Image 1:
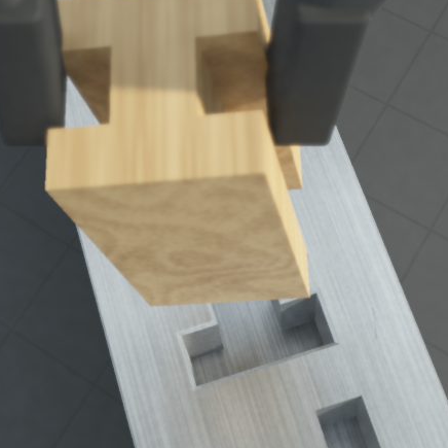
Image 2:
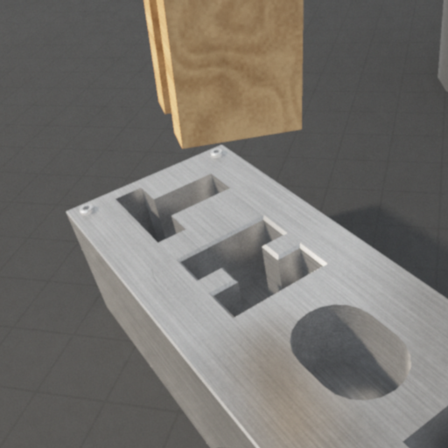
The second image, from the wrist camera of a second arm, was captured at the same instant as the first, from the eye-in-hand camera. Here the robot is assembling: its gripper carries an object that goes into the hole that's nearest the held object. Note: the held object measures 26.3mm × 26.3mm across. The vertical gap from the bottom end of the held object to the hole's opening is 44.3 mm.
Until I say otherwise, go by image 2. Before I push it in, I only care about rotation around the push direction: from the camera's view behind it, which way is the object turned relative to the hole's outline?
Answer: Clockwise

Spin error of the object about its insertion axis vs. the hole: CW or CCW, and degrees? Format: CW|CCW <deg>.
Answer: CW 16

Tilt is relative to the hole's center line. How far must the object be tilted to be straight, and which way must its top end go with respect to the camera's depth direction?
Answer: 2 degrees, top end toward the camera

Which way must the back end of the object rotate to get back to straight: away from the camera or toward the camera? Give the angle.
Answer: Toward the camera, 2°

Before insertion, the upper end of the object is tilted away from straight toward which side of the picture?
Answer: Right

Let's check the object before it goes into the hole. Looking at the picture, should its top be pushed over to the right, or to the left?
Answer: Left

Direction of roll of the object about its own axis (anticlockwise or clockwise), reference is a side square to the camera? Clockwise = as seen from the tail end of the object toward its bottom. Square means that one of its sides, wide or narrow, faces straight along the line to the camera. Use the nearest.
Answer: anticlockwise

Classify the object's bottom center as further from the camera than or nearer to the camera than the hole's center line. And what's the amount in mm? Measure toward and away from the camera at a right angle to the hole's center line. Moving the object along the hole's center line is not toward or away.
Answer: 0.4 mm further

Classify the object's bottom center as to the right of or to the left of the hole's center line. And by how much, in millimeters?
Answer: 0.8 mm right
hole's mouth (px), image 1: (242, 294)
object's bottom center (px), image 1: (226, 224)
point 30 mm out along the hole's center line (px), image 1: (235, 249)
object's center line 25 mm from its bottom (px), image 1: (200, 173)
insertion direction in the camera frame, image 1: [0.11, 0.46, 0.88]
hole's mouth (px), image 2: (249, 261)
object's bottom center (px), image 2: (227, 114)
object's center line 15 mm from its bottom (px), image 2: (222, 47)
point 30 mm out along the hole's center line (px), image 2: (233, 169)
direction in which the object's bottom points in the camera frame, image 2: [0.00, 0.78, 0.62]
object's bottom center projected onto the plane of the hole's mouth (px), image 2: (252, 260)
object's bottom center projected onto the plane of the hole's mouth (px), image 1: (238, 296)

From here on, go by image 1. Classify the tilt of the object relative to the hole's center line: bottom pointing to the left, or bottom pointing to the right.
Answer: right

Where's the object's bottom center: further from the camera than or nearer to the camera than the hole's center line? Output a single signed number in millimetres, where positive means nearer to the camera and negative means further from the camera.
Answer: 0.2

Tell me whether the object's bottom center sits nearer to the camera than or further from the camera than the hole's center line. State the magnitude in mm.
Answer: 0.2 mm nearer
